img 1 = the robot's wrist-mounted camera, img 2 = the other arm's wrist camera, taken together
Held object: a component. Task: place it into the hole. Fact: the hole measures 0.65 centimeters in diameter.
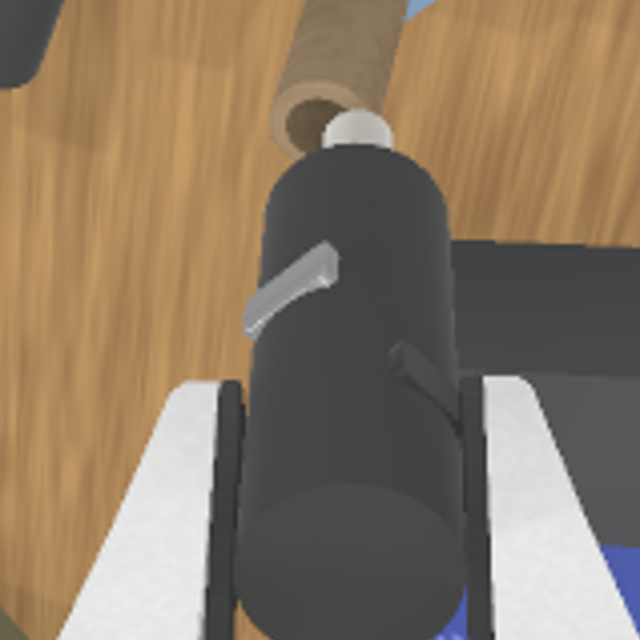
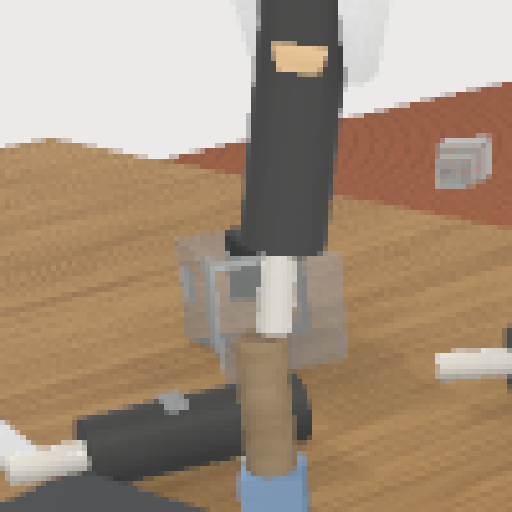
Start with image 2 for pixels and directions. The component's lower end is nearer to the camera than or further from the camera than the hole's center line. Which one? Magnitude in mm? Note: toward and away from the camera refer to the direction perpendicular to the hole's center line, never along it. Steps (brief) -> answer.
Image 2: tip at (273, 330), hole at (259, 335)
Image 1: tip at (358, 138), hole at (321, 129)
Let g be the gap along the axis, d the offset away from image 2's camera, and s the offset to the right in image 2
s ≈ 2.6 mm
In image 2 it looks 0.5 mm out along the axis: 0.95 g + 0.3 d = 0.5
In image 1 it looks 3.3 mm across the axis (right is positive): -0.88 d + 0.47 s = 3.3
Solving: g = 1.3 mm, d = -2.4 mm
So: Nearer, 2.4 mm
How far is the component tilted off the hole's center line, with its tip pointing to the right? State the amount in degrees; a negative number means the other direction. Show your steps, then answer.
Tip at (273, 330)
50 mm back along its center line: (302, 42)
If it were straight, that would be at (245, 42)
The difference has a component of 56.3 px to the right
At about 6.07 px/mm, that's 56.3 / 6.07 = 9.3 mm
Its back end leans asin(9.3 / 50) = 11° that way, so its tip points to the left
So: -11
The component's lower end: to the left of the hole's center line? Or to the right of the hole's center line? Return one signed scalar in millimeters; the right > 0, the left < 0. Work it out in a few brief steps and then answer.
Tip at (273, 330), hole at (259, 335)
Gap along the axis ≈ 1.3 mm
Pushed straight in, it lands at (273, 337)
Its miss has a component of 14.3 px to the right
Scale that way ≈ 5.59 px/mm
Offset = 14.3 / 5.59 = 2.6 mm
So: 2.6
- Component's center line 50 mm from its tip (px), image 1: (352, 466)
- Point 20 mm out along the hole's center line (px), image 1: (283, 265)
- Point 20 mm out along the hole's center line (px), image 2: (248, 226)
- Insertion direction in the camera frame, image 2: [0.10, 0.92, 0.37]
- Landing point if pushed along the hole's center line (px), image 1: (360, 130)
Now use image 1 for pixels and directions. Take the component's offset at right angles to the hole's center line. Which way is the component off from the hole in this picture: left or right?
right
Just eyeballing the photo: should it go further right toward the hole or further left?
It should go further left.
